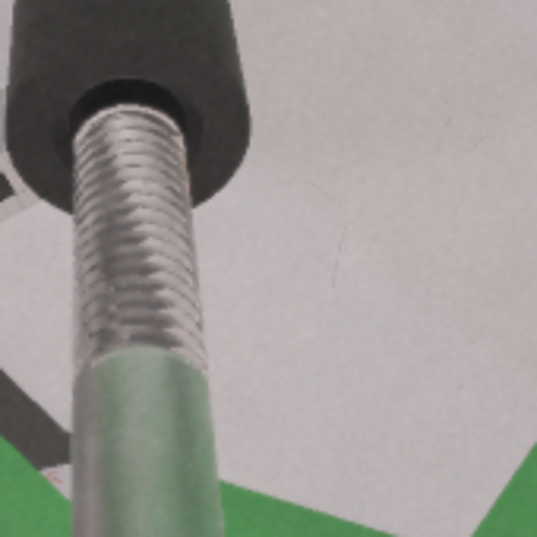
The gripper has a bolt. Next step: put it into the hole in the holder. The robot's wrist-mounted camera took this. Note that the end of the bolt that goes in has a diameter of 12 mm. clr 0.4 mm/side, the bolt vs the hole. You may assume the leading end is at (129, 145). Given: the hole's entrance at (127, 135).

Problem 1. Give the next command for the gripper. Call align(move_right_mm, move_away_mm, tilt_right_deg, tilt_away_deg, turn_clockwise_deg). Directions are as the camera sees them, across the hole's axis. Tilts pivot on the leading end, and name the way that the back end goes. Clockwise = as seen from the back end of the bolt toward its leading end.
align(-0.1, -0.1, 0, 0, 0)
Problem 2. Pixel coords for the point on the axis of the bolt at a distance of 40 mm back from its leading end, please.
(144, 477)
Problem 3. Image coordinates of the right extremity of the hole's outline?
(187, 132)
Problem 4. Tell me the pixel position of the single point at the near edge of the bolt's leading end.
(127, 102)
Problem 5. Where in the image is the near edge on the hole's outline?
(125, 88)
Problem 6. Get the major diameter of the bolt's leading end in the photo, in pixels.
108 px
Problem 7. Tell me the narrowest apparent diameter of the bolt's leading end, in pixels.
83 px
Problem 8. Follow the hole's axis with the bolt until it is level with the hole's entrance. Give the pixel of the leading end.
(128, 136)
